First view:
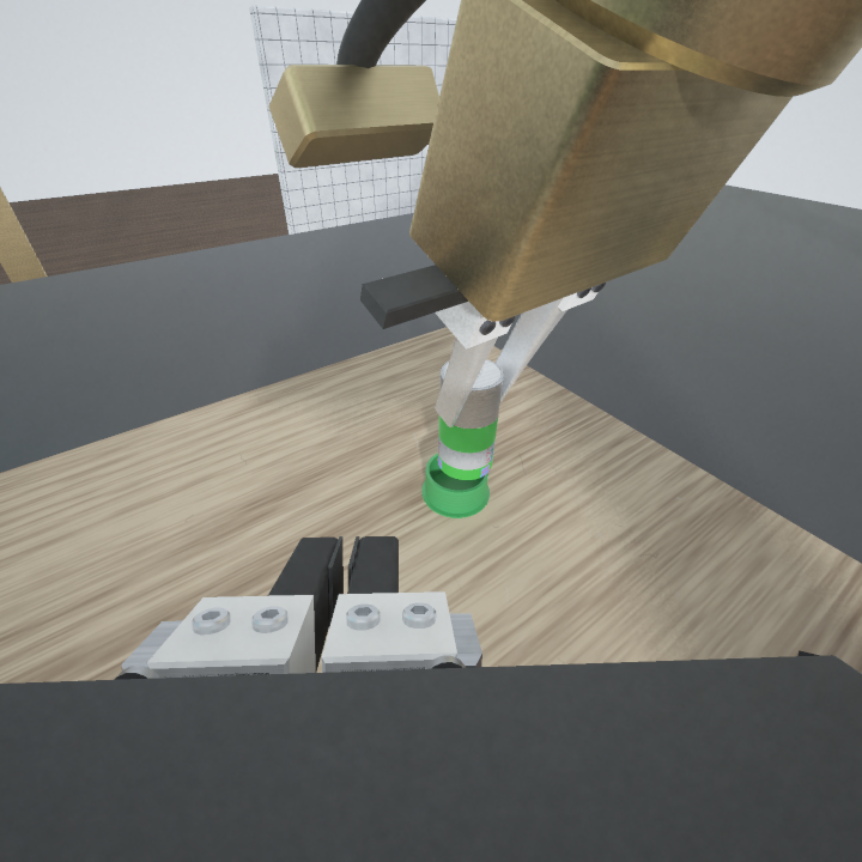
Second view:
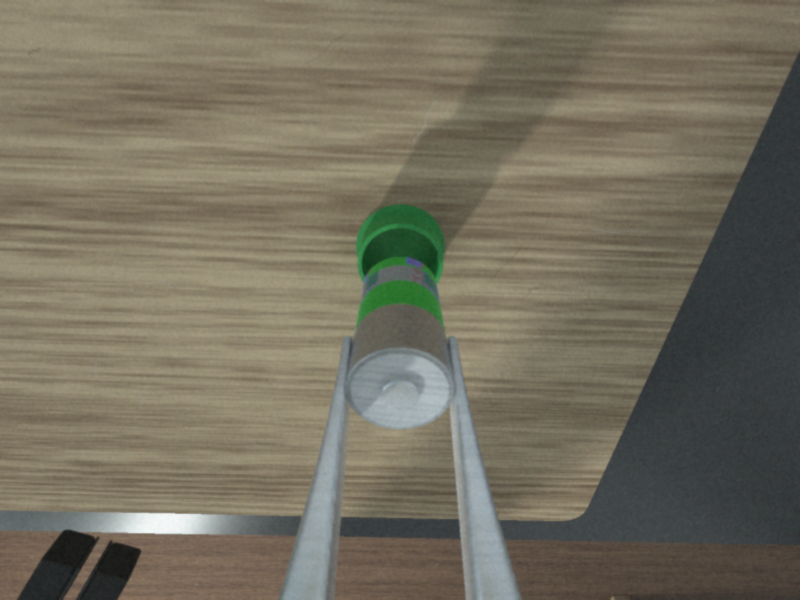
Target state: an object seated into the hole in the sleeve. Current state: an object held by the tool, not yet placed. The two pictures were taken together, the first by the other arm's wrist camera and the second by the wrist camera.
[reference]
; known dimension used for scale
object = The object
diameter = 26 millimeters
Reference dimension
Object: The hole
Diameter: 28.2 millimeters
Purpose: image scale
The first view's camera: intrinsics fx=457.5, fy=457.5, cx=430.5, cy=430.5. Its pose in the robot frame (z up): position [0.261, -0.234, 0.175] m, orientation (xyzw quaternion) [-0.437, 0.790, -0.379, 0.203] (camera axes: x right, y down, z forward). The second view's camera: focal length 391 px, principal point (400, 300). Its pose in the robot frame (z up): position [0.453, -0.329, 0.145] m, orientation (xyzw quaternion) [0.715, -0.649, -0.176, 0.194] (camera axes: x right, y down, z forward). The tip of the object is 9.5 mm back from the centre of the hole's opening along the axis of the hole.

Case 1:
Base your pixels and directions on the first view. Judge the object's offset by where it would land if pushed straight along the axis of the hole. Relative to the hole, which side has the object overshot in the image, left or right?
Right

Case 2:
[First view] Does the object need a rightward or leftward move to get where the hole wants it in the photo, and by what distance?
Leftward, 3.5 mm

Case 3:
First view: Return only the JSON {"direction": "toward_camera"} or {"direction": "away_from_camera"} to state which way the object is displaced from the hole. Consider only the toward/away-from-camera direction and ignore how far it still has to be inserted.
{"direction": "toward_camera"}
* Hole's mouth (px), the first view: (457, 469)
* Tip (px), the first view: (464, 461)
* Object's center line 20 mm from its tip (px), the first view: (467, 428)
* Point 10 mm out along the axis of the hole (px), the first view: (458, 454)
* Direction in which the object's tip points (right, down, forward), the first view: [-0.01, 0.78, 0.63]
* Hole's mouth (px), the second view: (400, 265)
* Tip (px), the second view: (400, 290)
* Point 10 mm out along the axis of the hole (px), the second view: (400, 277)
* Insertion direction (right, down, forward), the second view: [0.00, -0.51, 0.86]
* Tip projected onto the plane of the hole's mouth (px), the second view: (400, 278)
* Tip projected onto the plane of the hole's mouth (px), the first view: (463, 475)
